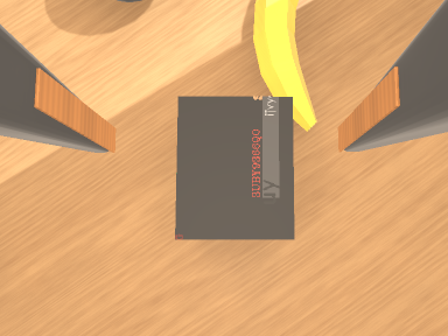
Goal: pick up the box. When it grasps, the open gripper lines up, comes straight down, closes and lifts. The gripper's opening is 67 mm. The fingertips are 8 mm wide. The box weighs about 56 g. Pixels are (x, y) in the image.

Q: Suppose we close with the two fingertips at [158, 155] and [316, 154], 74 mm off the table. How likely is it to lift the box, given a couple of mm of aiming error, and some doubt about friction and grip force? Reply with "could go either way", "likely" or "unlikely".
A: unlikely
